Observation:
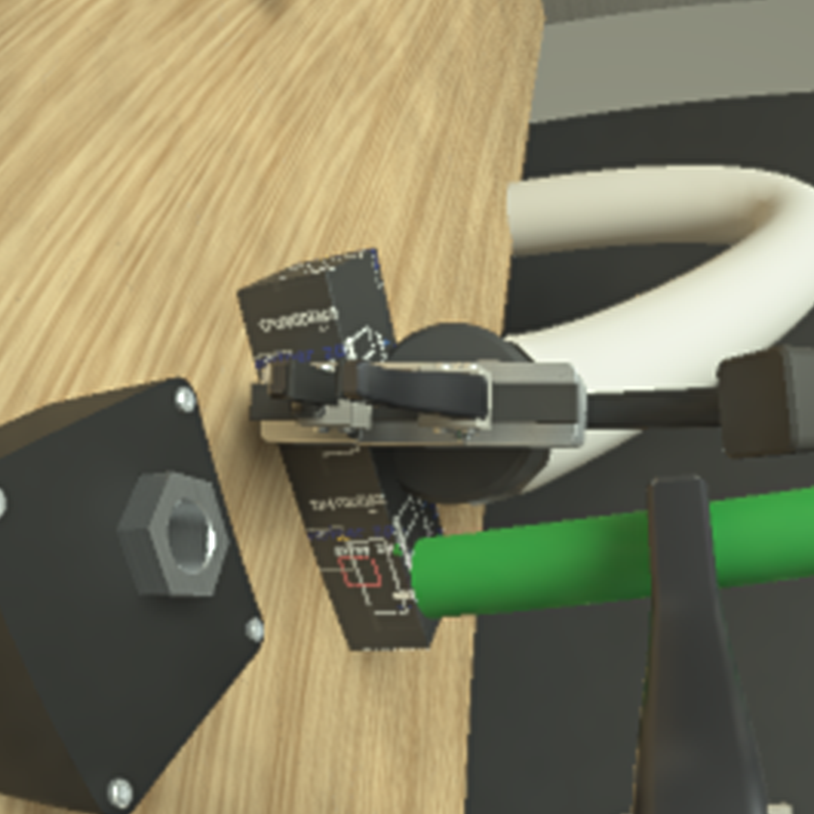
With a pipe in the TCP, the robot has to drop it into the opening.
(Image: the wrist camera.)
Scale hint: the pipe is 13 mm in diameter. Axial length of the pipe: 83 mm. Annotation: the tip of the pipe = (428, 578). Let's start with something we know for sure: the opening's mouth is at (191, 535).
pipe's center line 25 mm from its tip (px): (579, 562)
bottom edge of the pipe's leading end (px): (433, 618)
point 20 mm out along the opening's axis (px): (275, 529)
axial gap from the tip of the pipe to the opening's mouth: 52.1 mm
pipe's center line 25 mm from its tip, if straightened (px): (581, 566)
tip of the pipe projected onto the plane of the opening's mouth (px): (173, 590)
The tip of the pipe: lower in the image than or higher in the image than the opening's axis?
lower
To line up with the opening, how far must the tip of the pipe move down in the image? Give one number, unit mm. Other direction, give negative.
-10.2
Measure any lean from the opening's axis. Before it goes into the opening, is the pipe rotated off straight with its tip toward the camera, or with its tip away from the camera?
It's rotated with its tip away from the camera.
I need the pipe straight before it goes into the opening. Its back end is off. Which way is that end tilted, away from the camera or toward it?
Toward the camera.
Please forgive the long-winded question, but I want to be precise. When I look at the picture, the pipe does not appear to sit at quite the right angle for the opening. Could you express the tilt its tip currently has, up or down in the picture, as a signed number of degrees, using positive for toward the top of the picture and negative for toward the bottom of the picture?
-2°
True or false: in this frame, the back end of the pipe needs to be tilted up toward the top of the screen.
False
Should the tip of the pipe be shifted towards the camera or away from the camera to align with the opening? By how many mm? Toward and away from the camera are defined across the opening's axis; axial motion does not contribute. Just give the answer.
6.9 mm away
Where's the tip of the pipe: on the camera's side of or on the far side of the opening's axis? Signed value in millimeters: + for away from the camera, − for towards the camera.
-6.9
